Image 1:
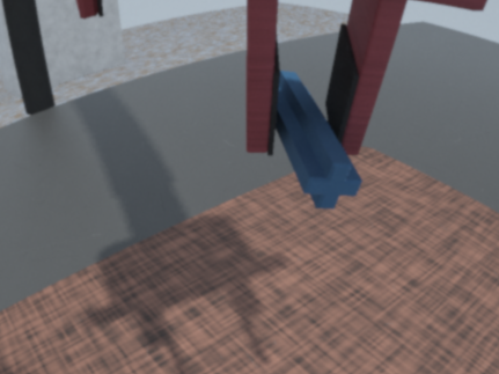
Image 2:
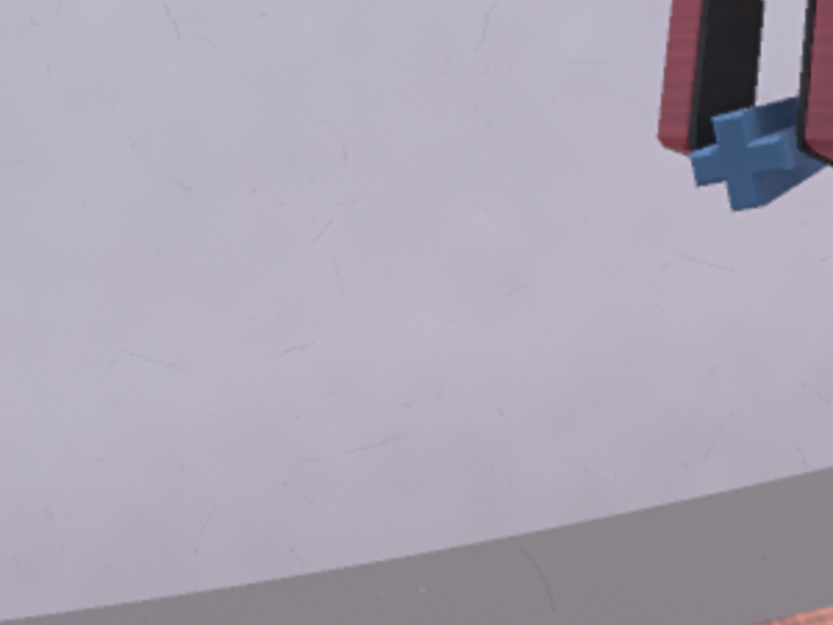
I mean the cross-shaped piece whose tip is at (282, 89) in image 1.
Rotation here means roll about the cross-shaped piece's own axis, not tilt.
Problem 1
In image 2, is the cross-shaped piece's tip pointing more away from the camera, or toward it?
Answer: Toward

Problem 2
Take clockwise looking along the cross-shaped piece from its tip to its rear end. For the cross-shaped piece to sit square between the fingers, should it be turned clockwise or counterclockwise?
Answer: Clockwise

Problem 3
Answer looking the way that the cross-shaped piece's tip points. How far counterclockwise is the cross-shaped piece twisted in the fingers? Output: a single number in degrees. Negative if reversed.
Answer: -10

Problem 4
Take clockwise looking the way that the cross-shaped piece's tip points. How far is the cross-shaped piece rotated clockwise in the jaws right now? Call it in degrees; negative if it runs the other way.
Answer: 10

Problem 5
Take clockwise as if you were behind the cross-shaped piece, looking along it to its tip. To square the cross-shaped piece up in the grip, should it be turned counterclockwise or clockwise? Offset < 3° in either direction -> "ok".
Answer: Counterclockwise
